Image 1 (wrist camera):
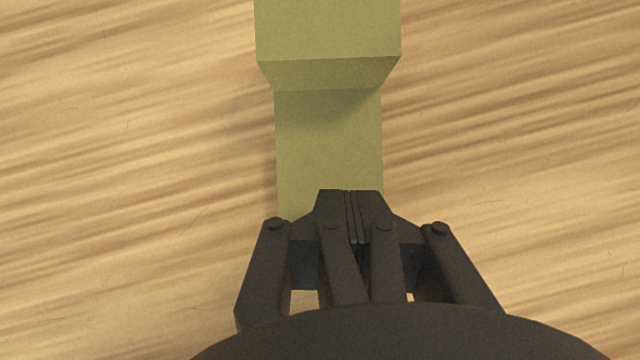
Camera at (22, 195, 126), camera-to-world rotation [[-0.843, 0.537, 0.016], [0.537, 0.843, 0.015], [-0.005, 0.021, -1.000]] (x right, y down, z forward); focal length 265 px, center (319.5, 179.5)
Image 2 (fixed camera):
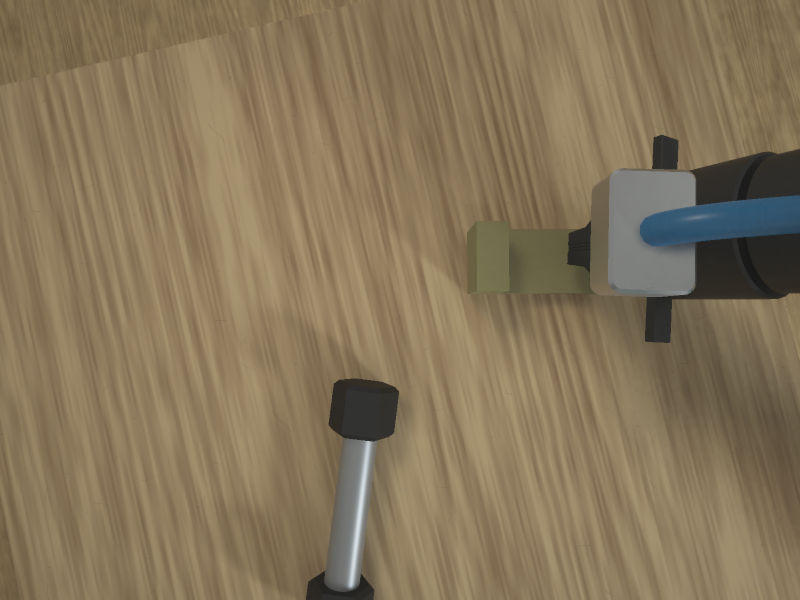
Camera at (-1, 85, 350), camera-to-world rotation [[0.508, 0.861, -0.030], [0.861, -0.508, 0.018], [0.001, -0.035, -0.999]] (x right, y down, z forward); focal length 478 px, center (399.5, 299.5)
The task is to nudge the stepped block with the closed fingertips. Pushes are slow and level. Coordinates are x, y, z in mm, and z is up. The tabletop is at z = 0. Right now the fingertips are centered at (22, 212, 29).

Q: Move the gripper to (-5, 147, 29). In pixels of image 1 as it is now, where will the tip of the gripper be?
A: (314, 23)

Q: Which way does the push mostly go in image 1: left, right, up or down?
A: up

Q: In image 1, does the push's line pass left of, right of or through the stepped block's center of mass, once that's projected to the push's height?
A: Through it

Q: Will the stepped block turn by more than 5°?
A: No

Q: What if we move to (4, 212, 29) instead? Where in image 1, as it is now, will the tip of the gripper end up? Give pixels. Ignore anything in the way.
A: (387, 186)

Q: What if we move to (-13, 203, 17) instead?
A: (404, 145)

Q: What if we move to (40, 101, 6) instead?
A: (176, 19)

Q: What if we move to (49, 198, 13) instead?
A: (271, 213)
